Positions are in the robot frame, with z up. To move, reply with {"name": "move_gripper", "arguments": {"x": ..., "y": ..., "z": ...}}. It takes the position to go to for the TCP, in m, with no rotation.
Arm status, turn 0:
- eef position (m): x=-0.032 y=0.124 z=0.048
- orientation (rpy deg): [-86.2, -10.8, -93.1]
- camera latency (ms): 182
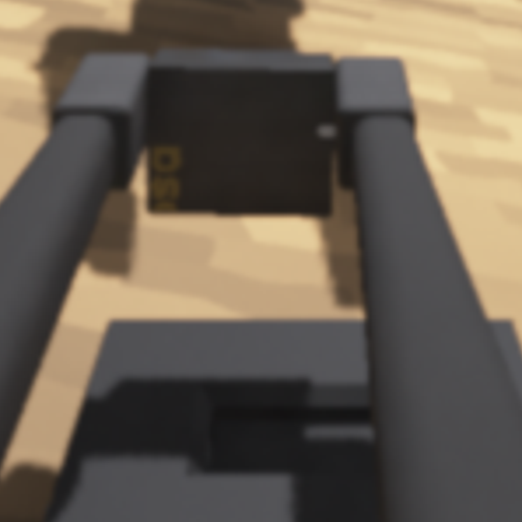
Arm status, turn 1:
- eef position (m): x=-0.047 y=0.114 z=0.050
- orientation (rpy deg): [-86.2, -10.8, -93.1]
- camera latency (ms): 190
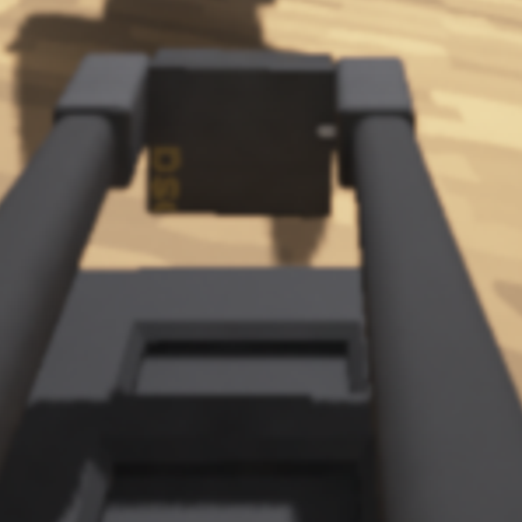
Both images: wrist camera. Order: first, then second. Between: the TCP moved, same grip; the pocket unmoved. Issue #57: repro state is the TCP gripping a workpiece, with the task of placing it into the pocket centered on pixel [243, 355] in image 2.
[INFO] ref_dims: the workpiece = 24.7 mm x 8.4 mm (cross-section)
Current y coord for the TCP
0.114 m
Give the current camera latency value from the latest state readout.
190 ms
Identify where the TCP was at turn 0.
x=-0.032 y=0.124 z=0.048
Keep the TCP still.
{"name": "move_gripper", "arguments": {"x": -0.047, "y": 0.114, "z": 0.050}}
